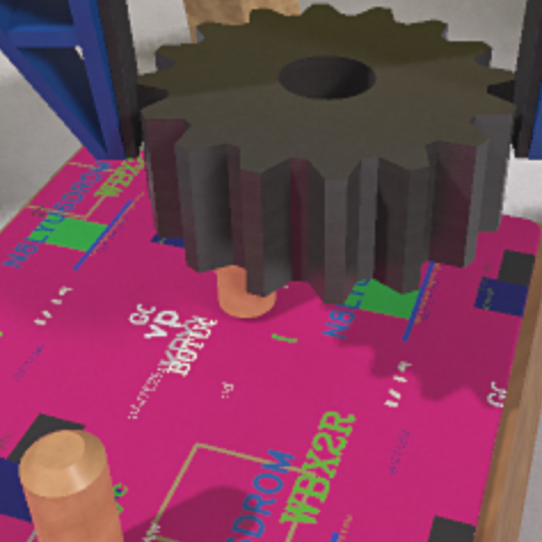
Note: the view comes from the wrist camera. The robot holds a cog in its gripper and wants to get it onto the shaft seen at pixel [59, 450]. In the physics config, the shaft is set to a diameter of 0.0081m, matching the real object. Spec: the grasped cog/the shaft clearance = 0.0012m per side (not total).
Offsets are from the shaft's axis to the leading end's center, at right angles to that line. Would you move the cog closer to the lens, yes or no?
Yes
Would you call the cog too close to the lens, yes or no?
No
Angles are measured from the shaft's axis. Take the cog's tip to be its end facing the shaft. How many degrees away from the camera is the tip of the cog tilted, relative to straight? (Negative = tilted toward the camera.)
-2°
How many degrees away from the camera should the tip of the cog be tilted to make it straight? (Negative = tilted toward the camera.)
2°
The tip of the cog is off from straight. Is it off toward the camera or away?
toward
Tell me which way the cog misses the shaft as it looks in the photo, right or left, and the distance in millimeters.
Right, 29.8 millimeters
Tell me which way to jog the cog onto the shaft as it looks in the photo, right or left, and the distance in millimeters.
Left, 29.8 millimeters
